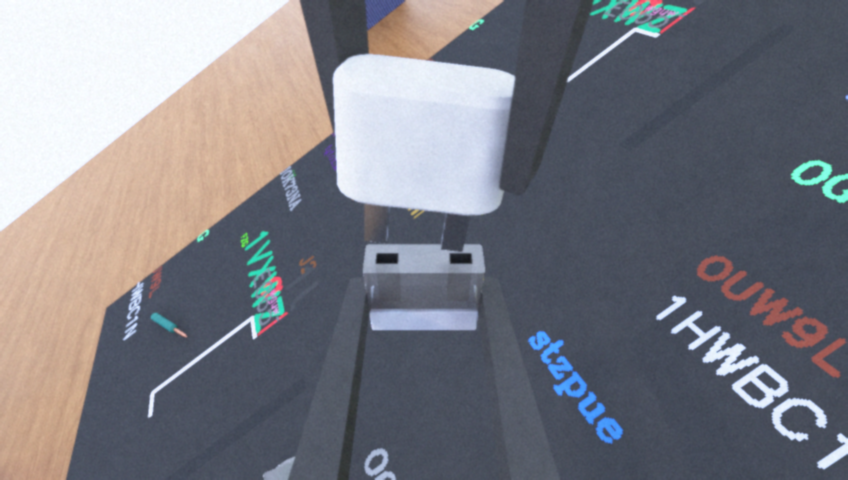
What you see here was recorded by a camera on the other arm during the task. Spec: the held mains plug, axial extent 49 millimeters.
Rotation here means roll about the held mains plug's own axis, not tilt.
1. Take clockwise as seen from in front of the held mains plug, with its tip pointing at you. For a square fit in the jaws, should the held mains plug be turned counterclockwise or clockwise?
Counterclockwise

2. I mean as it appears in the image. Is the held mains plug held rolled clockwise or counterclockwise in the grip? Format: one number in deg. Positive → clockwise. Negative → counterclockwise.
-26

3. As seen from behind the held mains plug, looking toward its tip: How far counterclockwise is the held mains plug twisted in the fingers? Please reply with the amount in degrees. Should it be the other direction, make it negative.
+26
